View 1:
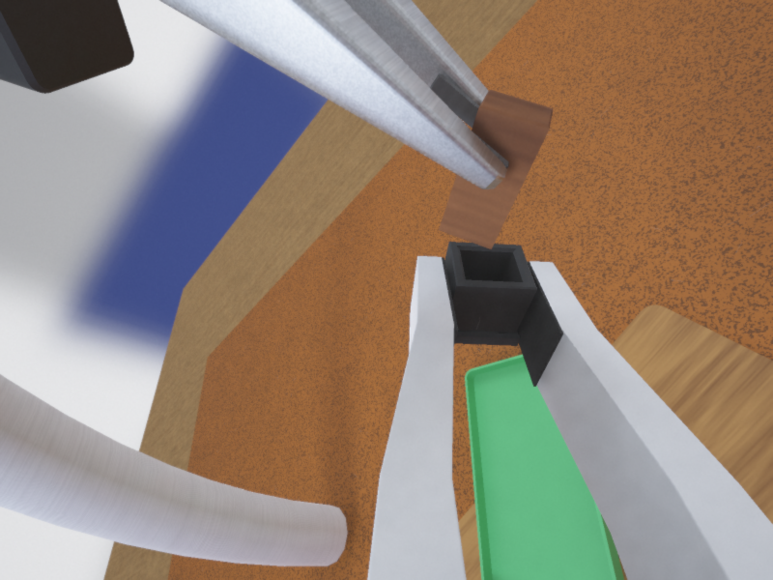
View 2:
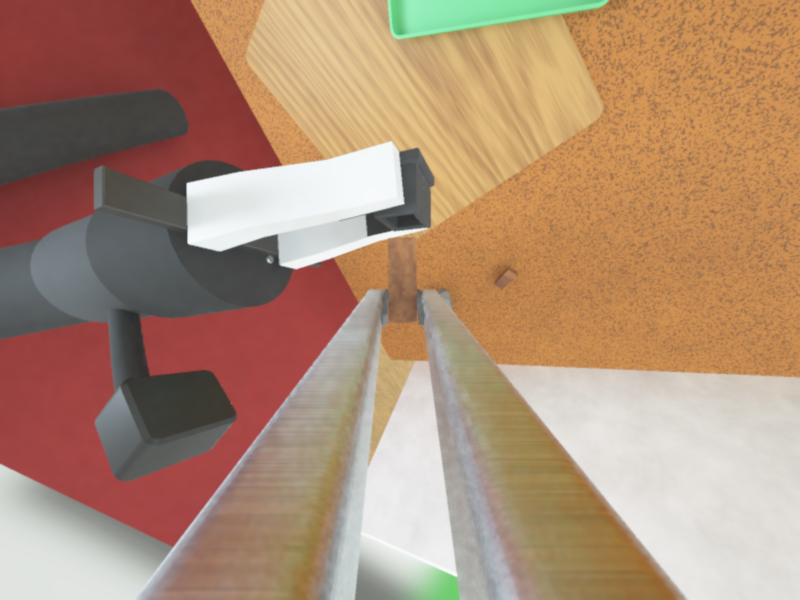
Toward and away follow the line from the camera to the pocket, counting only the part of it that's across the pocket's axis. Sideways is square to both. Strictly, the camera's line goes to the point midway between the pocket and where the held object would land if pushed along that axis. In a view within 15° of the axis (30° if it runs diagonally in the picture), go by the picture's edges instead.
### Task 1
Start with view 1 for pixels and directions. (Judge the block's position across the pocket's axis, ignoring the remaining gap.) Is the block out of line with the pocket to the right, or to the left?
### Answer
left
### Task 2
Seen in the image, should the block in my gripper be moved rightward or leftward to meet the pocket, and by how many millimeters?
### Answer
Rightward, 8.6 mm
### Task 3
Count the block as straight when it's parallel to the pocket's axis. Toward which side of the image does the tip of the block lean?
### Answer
Left
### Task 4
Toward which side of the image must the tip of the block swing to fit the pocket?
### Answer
Right
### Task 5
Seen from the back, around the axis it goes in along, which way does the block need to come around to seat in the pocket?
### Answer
Counterclockwise
